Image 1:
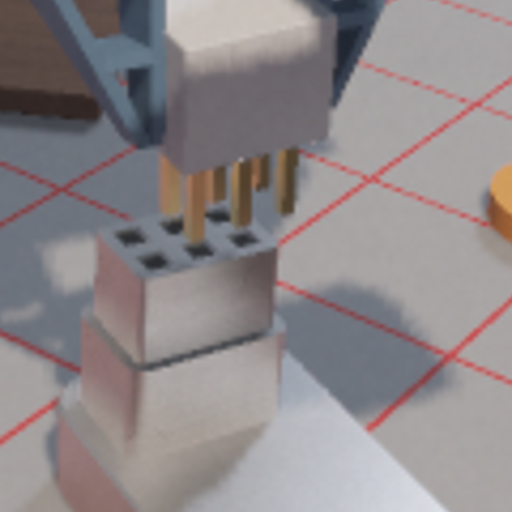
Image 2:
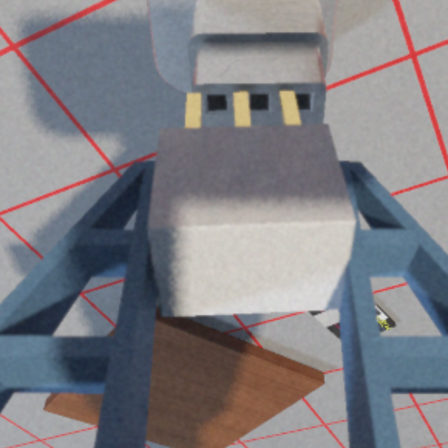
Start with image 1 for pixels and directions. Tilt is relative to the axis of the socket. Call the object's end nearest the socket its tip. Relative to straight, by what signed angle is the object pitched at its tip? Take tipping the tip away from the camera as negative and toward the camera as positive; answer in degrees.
-3°

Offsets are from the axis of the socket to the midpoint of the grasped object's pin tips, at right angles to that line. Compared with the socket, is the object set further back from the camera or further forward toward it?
Further forward

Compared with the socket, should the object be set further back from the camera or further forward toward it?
Further back

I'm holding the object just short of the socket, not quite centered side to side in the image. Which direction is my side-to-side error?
Rightward.

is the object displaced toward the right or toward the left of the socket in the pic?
toward the right

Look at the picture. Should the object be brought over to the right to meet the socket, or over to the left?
left
